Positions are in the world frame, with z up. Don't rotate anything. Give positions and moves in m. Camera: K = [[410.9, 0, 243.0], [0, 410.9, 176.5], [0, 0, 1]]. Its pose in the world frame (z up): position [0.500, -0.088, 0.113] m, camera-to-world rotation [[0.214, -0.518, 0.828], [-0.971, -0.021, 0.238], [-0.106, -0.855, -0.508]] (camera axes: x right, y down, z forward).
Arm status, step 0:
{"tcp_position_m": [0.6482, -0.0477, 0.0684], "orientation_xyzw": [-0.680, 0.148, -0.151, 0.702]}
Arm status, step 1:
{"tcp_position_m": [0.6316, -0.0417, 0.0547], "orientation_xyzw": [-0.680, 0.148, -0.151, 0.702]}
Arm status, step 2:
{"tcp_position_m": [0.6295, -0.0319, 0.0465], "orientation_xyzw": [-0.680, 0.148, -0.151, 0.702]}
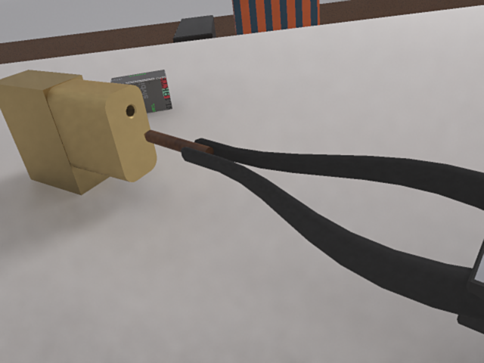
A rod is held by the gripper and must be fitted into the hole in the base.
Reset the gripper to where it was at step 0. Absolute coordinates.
[0.6482, -0.0477, 0.0684]
